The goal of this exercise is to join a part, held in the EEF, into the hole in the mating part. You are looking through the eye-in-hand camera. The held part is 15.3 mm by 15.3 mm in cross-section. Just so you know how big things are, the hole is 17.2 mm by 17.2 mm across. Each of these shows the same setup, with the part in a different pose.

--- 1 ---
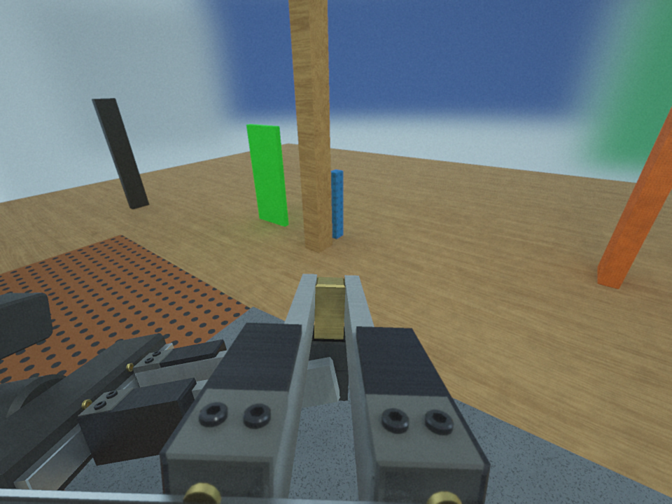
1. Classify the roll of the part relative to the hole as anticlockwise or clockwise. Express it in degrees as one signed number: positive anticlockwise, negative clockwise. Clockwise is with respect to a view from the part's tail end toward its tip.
0
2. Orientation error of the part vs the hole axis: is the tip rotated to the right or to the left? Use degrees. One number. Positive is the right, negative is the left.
0
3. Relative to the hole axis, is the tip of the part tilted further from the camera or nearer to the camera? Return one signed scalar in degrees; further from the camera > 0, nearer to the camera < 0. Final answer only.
0
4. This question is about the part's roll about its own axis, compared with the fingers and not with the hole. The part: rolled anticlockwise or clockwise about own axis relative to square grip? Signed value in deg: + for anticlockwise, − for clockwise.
0
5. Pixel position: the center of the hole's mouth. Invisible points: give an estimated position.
(328, 334)

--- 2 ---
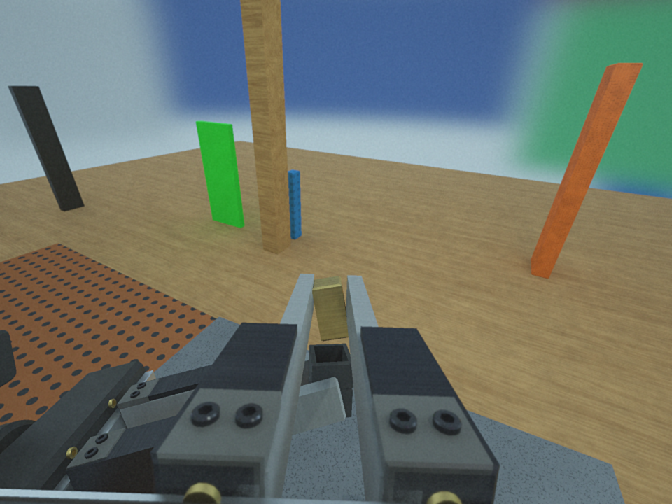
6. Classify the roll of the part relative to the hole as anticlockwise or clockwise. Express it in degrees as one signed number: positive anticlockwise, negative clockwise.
-9
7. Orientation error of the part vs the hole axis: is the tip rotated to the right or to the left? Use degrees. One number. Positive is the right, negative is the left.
11
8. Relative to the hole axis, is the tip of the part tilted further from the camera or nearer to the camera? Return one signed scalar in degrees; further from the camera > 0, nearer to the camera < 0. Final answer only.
2
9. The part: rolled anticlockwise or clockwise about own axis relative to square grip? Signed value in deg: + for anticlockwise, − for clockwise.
0
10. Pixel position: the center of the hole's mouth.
(330, 353)

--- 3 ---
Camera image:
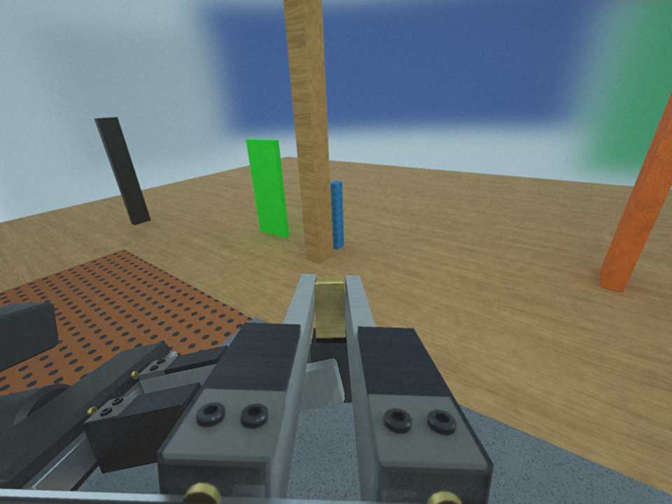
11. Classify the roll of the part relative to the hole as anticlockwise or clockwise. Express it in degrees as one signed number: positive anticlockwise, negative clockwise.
0
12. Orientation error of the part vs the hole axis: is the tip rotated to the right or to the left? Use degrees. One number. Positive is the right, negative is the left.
2
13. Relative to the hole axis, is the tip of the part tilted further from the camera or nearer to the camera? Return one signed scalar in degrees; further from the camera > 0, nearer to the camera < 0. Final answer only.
-3
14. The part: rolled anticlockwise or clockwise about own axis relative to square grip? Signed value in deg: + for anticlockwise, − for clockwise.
0
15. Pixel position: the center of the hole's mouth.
(332, 335)

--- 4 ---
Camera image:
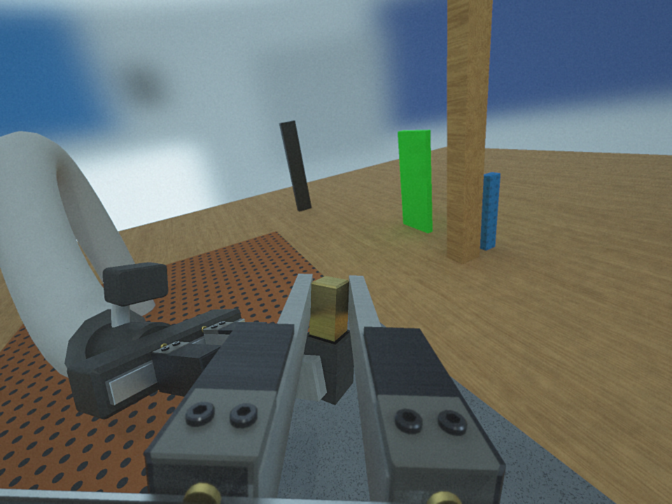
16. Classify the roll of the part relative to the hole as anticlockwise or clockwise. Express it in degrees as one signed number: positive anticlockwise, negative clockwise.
0
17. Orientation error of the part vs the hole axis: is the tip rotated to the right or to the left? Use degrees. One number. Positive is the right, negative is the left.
0
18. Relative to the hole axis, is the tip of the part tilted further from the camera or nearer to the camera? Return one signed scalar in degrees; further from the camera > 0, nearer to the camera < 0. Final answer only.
0
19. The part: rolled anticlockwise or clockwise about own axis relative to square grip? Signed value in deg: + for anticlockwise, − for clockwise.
-28
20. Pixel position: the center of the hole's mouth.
(328, 334)

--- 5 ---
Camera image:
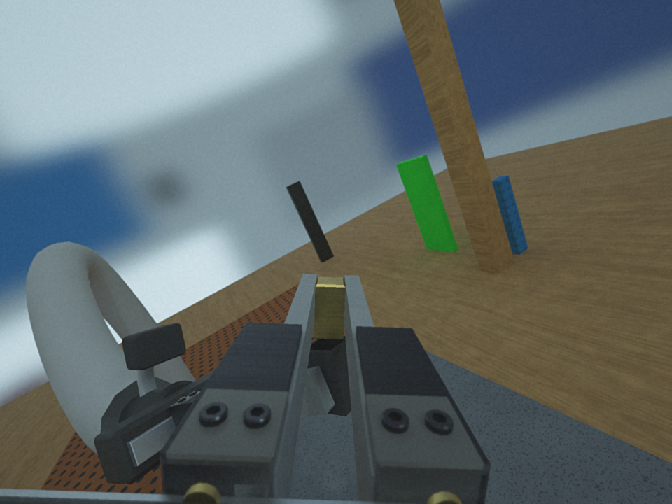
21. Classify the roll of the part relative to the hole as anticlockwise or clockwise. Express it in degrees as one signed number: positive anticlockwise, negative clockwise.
31
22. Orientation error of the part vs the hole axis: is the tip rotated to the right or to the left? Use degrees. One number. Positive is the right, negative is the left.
-13
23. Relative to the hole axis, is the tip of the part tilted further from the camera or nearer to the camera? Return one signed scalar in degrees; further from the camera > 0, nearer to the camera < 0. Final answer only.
11
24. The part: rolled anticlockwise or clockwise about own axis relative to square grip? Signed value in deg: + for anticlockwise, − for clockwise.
0
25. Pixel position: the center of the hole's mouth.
(326, 343)
